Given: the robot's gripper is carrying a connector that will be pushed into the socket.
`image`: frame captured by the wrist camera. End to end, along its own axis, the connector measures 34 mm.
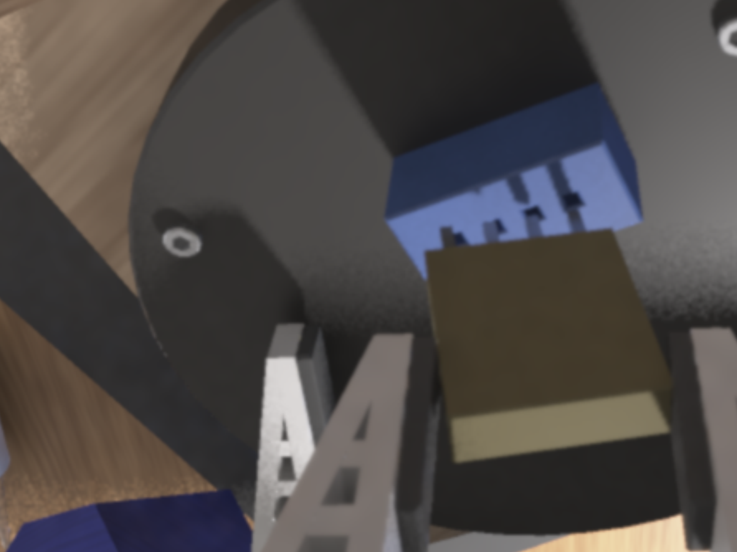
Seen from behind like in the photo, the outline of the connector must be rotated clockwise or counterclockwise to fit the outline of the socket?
counterclockwise
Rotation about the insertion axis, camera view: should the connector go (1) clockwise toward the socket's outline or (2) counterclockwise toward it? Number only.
2
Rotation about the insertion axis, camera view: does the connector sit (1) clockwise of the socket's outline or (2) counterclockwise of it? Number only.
1
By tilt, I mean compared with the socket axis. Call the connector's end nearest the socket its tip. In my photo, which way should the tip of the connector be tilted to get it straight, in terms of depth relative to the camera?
Toward the camera
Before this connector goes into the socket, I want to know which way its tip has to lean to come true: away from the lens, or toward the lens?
Toward the lens
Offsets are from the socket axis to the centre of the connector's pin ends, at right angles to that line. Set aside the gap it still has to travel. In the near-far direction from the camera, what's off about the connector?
It's too near the camera.
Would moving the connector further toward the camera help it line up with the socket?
No
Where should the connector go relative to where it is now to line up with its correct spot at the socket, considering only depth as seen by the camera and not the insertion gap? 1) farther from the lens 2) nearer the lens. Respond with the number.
1
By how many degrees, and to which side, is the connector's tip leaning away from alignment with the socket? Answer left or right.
9 degrees, left
